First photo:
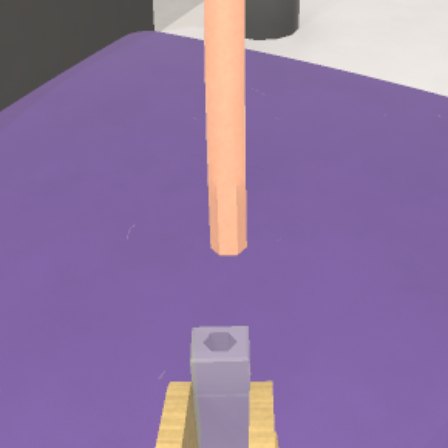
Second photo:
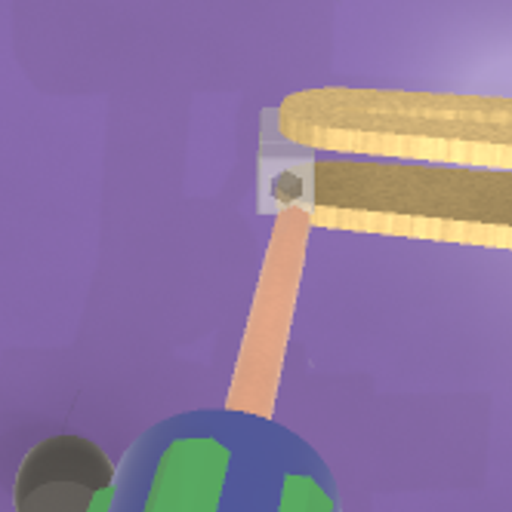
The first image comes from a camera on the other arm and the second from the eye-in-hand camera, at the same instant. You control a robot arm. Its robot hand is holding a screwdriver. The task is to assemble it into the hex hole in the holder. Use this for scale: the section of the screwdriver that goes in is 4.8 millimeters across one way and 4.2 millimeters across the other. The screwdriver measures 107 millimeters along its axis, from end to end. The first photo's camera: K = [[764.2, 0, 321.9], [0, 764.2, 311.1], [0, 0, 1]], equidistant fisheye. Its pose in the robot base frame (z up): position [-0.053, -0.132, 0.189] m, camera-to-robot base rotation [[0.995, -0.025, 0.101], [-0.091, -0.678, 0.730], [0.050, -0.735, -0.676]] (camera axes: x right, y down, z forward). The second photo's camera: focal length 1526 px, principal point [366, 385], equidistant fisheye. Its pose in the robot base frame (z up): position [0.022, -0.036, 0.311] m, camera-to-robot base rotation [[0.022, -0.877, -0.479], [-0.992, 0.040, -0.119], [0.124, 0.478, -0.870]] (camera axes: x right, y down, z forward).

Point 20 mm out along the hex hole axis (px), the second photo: [284, 242]
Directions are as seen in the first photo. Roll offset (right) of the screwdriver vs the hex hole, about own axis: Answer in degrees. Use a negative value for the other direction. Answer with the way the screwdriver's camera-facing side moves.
0
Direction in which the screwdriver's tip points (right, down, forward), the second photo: [0.05, -0.48, 0.88]
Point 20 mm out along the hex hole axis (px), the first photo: [214, 226]
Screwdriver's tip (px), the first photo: [228, 249]
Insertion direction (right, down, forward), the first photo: [-0.04, 0.79, 0.61]
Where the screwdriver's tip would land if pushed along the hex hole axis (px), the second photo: [294, 175]
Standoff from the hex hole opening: 17 mm
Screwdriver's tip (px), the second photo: [293, 220]
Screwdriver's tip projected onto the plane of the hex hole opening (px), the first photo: [232, 346]
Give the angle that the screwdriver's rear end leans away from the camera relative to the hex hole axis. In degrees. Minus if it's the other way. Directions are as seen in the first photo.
5
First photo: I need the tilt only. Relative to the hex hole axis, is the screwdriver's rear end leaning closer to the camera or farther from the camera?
Farther
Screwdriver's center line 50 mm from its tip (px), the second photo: [249, 407]
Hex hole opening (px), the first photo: [220, 341]
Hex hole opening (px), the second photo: [286, 187]
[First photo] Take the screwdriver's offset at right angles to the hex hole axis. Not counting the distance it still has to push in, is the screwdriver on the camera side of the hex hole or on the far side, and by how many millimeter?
On the camera side, 1 mm.
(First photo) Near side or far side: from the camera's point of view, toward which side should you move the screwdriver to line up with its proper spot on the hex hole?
Far side
